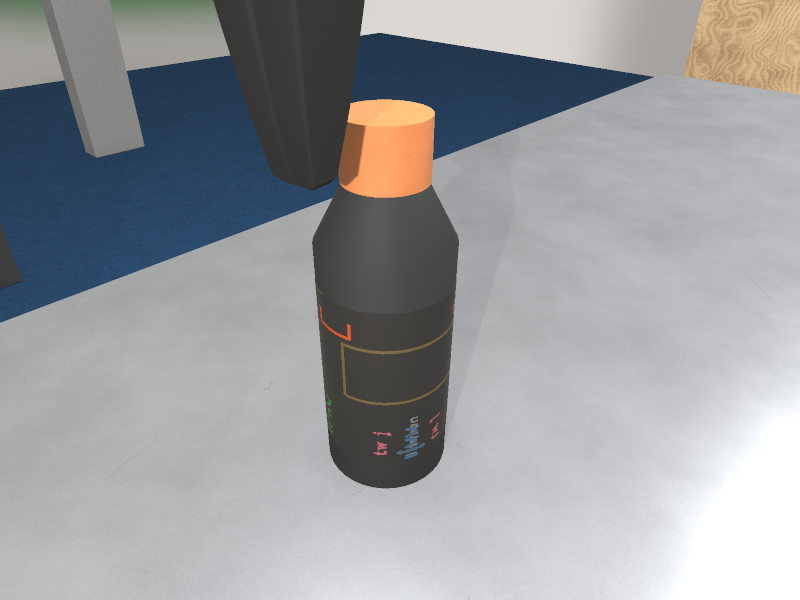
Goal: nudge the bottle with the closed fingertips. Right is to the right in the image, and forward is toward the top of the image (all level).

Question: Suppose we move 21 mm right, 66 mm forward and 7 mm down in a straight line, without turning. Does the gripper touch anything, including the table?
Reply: Yes
